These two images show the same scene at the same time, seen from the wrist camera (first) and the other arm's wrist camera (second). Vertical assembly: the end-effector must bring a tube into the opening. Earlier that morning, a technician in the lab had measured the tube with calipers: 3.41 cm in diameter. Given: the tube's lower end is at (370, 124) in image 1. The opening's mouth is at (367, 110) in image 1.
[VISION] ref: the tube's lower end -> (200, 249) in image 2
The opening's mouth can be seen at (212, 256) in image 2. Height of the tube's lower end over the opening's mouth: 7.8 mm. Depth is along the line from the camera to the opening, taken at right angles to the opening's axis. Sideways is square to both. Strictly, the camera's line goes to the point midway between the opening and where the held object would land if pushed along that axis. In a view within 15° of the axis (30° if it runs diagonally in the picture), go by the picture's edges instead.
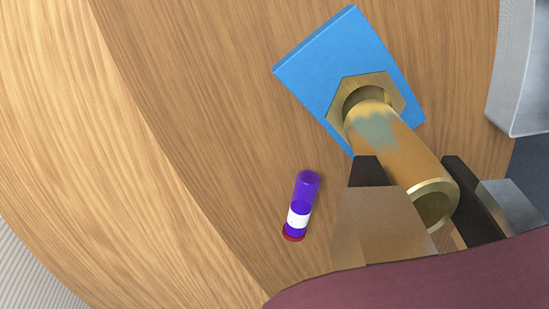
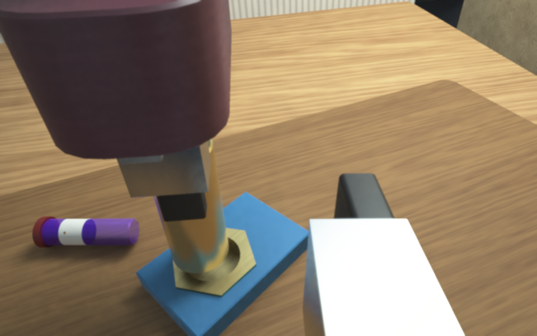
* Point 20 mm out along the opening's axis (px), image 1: (379, 125)
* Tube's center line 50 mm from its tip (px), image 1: (402, 173)
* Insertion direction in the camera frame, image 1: [-0.02, -0.57, 0.82]
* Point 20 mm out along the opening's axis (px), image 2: (207, 235)
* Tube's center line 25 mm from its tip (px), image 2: (194, 220)
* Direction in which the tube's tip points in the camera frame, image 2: [0.03, 0.78, 0.62]
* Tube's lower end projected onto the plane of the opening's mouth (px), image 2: (203, 257)
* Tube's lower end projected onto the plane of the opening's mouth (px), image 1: (366, 118)
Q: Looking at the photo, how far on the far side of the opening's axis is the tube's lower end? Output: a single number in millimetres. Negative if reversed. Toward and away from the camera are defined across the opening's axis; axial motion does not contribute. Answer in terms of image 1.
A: 4
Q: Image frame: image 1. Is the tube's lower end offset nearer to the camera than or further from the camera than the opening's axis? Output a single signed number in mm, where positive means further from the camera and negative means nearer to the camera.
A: 4
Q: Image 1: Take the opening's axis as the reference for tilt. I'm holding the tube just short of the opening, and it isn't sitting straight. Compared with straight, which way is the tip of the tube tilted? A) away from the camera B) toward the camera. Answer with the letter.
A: A
